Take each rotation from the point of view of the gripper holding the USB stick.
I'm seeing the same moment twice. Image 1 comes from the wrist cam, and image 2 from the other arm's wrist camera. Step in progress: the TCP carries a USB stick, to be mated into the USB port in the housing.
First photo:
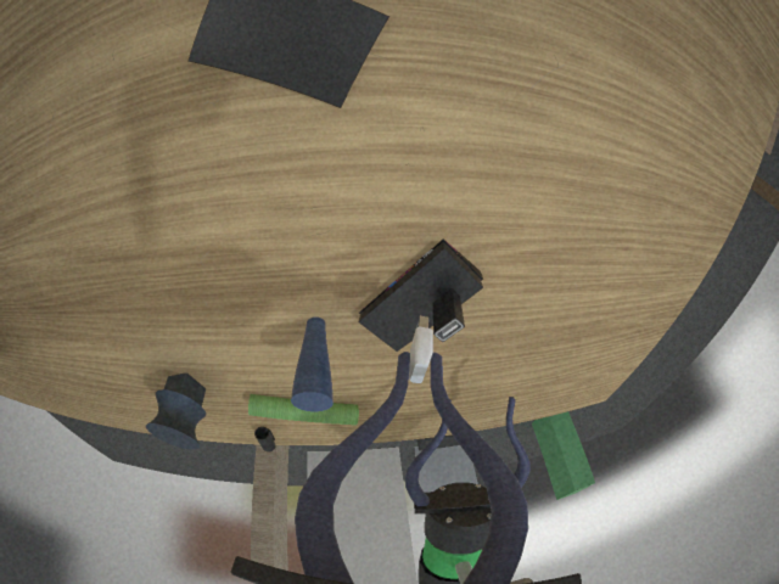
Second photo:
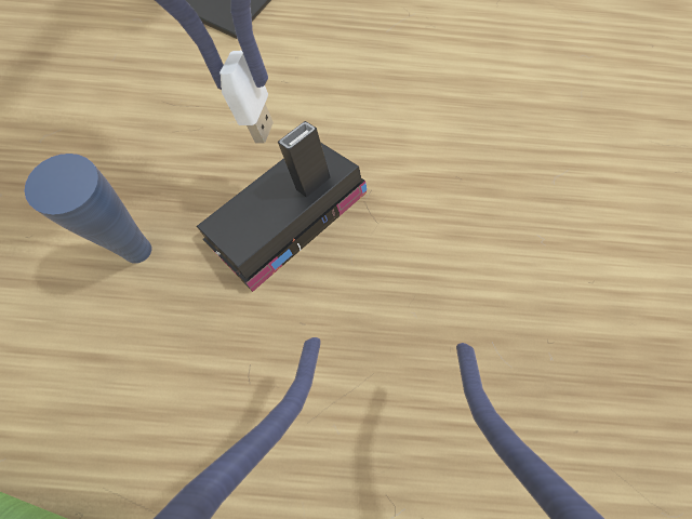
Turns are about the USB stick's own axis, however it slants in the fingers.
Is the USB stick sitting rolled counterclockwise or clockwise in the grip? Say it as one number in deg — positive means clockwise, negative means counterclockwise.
12
